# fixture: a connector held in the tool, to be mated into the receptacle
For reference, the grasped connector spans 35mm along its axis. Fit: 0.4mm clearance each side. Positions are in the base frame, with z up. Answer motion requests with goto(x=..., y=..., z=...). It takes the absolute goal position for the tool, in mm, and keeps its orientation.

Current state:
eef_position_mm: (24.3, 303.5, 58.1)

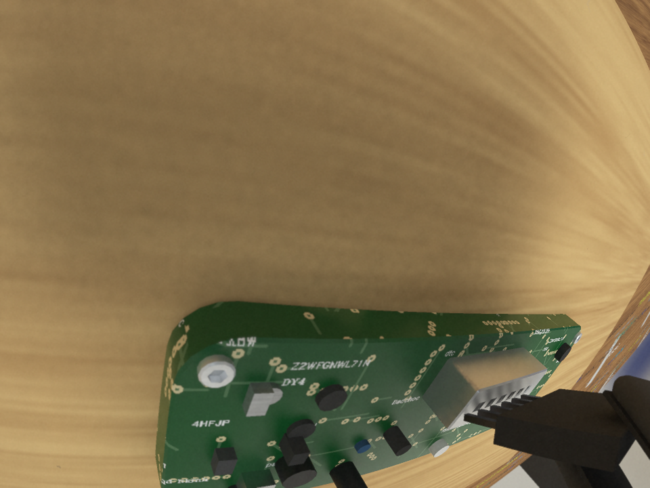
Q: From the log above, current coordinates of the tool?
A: (24.3, 303.5, 58.1)
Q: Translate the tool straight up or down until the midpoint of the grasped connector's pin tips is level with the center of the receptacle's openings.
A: goto(x=24.3, y=303.5, z=57.1)
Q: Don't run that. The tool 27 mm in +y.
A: goto(x=24.3, y=330.5, z=58.1)
